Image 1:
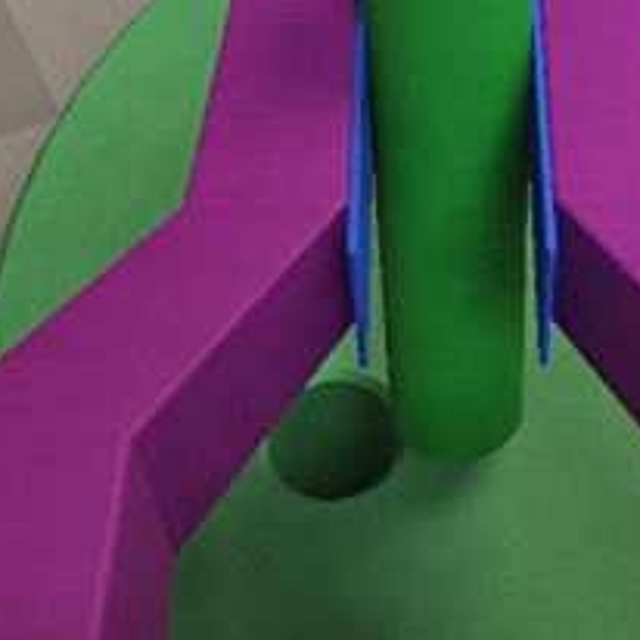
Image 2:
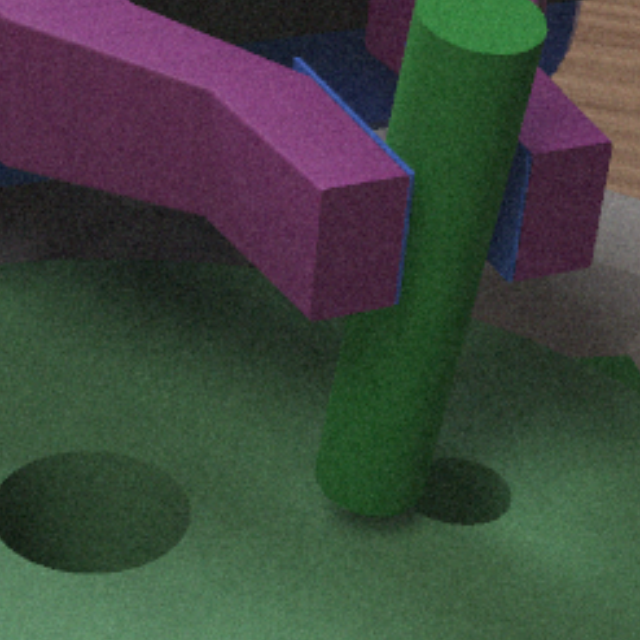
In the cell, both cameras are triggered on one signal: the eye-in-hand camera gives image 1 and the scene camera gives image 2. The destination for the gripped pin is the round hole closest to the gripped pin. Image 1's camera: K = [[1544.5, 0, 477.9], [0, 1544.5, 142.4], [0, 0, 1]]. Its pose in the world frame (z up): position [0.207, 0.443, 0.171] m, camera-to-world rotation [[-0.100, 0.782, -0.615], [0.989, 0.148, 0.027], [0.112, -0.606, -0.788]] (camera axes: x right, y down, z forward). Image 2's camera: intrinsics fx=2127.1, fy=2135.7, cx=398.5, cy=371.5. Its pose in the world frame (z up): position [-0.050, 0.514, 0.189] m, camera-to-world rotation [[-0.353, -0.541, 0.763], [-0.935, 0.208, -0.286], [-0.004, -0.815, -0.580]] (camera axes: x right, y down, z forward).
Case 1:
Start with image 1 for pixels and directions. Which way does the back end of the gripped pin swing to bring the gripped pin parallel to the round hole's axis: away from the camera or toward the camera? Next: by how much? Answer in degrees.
9.0° toward
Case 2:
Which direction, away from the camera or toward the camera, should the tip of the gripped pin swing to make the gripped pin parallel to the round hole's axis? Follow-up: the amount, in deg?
9.0° away
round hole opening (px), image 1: (332, 434)
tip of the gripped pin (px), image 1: (456, 407)
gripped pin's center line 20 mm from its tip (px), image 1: (453, 268)
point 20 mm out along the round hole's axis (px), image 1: (317, 328)
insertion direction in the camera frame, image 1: [0.00, 0.63, 0.78]
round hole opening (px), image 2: (457, 485)
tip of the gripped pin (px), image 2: (370, 475)
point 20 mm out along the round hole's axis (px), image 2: (478, 347)
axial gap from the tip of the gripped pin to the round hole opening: 4.8 mm
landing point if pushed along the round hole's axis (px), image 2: (366, 508)
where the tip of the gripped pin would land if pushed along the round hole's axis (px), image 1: (456, 431)
